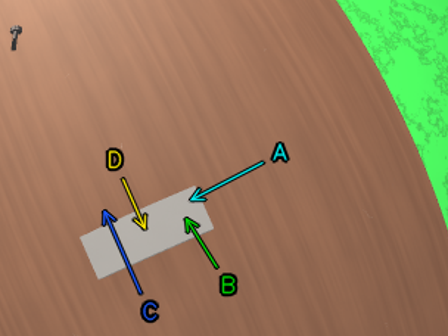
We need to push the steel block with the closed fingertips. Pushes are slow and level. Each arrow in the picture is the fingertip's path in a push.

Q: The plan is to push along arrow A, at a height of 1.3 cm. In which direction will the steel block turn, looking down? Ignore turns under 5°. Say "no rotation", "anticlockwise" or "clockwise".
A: no rotation
